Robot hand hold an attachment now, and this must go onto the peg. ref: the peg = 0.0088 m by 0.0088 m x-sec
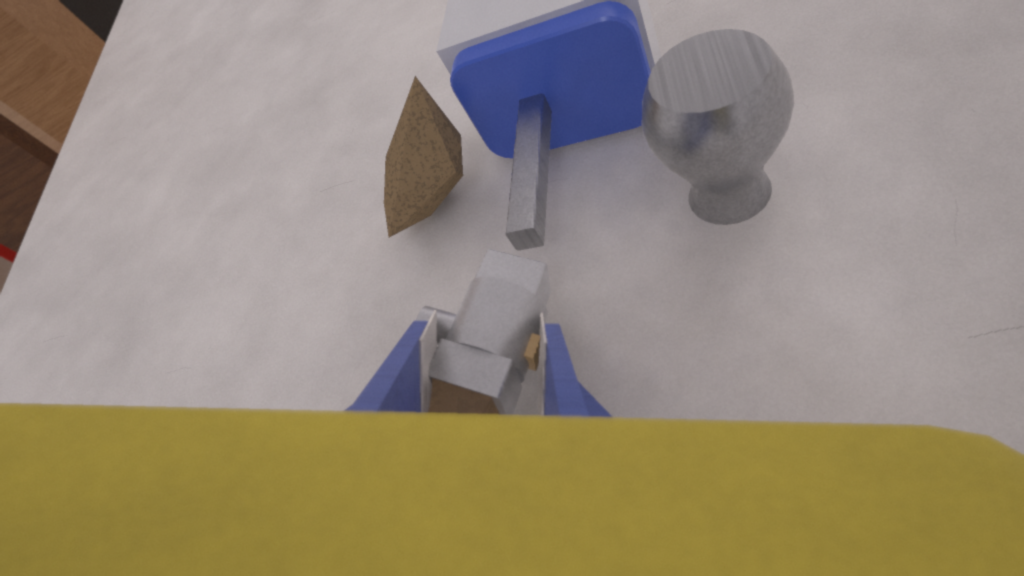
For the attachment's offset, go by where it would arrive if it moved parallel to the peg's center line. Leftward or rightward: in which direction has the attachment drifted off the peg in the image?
Leftward
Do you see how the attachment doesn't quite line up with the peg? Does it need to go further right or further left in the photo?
It needs to go further right.
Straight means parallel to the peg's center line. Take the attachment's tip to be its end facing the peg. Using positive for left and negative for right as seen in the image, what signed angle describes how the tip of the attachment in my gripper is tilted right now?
-15°
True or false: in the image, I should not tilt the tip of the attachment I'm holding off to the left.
False
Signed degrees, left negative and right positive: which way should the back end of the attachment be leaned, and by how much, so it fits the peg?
+15°
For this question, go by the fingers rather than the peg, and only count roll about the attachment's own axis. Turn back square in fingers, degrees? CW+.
+7°
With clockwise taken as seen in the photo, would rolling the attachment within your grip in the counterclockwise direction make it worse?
Yes
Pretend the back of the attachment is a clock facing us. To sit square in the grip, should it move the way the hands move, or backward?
It should move the way the hands move, 7°.
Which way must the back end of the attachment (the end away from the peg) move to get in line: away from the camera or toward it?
Toward it
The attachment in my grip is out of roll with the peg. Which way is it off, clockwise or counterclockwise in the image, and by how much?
Clockwise, by 17°.
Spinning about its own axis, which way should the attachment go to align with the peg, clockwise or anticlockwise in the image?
It should go anticlockwise.
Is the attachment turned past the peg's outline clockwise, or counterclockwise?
clockwise
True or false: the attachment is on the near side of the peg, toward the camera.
False
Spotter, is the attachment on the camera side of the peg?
No
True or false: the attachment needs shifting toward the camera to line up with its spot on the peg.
True
